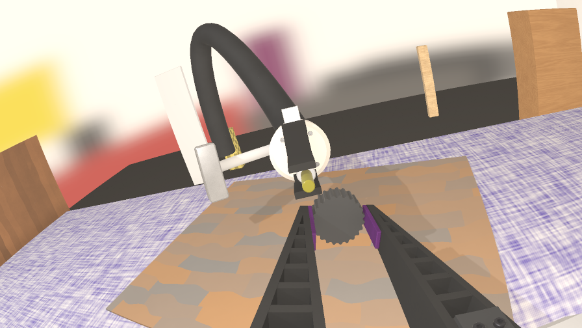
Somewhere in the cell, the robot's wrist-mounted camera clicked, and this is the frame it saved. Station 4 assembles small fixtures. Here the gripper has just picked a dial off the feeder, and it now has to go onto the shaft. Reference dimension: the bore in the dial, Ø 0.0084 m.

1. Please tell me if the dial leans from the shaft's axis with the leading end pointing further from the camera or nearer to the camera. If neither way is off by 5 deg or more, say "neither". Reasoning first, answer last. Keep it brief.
If it were straight, the dial would be seen about 21° from end-on
It's seen about 22° from end-on
Its rear end leans 22 - 21 = 1° further from the camera, so its leading end points nearer to the camera
So: neither
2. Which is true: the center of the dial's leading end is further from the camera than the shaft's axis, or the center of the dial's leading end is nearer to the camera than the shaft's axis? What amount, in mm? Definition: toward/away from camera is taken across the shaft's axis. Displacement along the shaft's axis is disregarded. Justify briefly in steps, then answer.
Leading end at (335,210), shaft at (308,186)
Gap along the axis ≈ 0.9 mm
Pushed straight on, it lands at (335,210)
Its miss has a component of 31.1 px further from the camera
Scale that way ≈ 1.51 px/mm
Offset = 31.1 / 1.51 = 20.6 mm
So: further, 20.6 mm
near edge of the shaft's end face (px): (307,181)
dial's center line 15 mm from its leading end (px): (338,219)
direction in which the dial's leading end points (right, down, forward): [0.03, -0.21, 0.98]
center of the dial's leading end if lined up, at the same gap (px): (308,186)
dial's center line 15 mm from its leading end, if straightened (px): (339,219)
